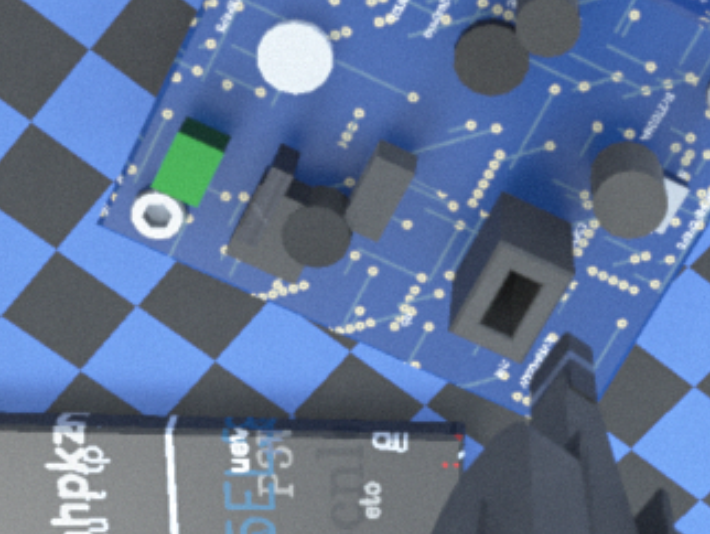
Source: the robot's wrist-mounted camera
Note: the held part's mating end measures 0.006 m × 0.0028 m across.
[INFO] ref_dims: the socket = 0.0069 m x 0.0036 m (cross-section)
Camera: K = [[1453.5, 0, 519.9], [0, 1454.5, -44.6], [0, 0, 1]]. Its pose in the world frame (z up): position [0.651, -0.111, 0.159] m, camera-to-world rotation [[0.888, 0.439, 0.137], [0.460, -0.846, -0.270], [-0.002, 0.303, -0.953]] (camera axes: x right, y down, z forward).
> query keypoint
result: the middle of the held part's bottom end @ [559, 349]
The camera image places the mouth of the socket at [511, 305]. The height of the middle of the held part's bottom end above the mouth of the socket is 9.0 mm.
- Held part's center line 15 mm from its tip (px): [564, 431]
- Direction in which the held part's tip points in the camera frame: [0.00, -0.19, 0.98]
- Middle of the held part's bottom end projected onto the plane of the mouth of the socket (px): [557, 299]
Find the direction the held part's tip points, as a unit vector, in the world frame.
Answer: [0.05, -0.10, -0.99]
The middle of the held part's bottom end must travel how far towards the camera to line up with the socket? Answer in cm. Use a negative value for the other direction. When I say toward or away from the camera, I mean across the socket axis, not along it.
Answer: -0.1
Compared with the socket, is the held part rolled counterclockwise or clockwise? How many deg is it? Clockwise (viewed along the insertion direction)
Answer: Clockwise, 8°
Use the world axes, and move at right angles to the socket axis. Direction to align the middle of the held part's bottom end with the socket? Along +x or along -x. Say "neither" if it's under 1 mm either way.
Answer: -x
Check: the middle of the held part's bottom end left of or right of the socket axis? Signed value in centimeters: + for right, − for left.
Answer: +0.5
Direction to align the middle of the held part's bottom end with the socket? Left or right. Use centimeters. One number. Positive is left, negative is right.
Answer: +0.5
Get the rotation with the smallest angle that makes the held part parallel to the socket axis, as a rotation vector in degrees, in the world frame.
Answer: [6, 3, 0]
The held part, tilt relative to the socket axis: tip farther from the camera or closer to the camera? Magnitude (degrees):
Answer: Farther, 6°
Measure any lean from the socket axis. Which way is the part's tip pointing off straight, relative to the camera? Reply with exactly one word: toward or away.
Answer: away
